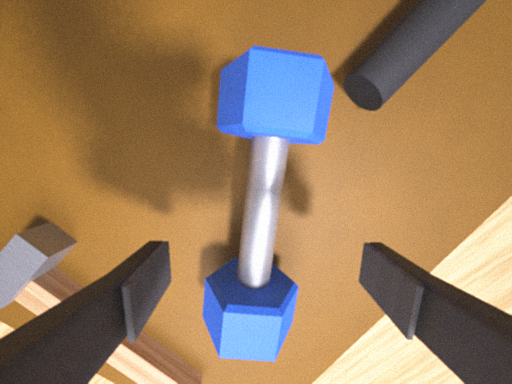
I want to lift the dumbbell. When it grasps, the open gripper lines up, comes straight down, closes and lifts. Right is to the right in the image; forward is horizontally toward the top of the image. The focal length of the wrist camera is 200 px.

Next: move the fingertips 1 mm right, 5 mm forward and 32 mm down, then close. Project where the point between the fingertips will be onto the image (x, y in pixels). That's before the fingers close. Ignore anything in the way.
(264, 228)

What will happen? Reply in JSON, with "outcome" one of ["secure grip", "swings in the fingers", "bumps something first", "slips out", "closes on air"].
{"outcome": "slips out"}
